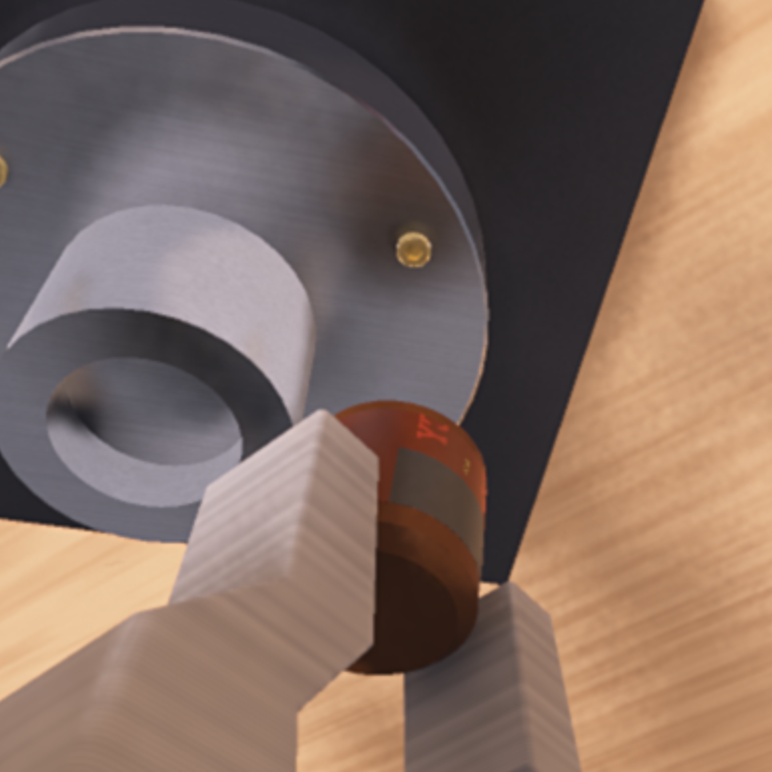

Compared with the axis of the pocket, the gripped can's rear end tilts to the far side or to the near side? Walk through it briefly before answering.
If it were straight, the gripped can would be seen about 40° from end-on
It's seen about 37° from end-on
Its rear end leans 40 - 37 = 3° to the near side, so its leading end points to the far side
=> near side
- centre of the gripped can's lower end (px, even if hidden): (396, 467)
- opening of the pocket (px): (145, 436)
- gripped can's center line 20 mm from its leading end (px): (376, 580)
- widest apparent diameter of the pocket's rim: 199 px
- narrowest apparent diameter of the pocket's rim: 143 px
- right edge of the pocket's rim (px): (240, 455)
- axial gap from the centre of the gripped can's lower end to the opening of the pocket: 3.5 mm
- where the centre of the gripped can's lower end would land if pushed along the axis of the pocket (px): (397, 449)
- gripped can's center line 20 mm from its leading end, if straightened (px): (389, 589)
